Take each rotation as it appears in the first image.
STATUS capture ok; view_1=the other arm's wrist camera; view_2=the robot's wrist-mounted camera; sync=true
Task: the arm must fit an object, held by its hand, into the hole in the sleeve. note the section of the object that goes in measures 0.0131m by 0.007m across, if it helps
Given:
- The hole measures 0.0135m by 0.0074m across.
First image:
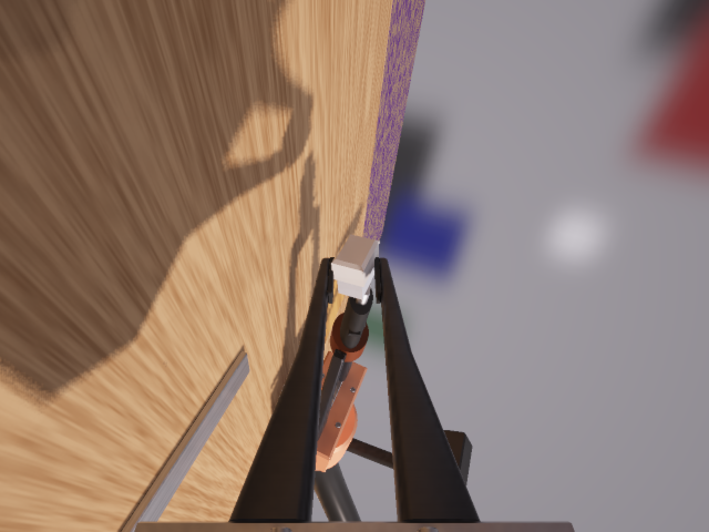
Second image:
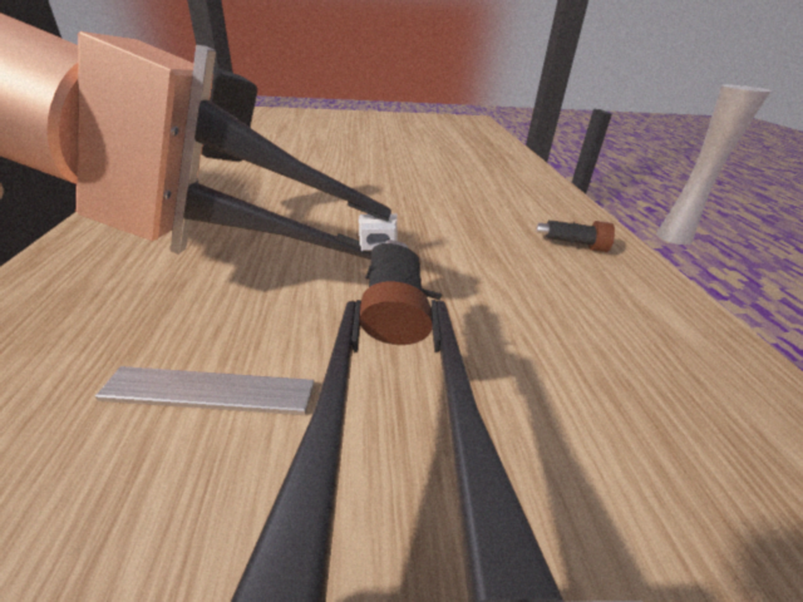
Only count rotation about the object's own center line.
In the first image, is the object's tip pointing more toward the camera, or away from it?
toward
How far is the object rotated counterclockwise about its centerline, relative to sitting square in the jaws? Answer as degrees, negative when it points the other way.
19
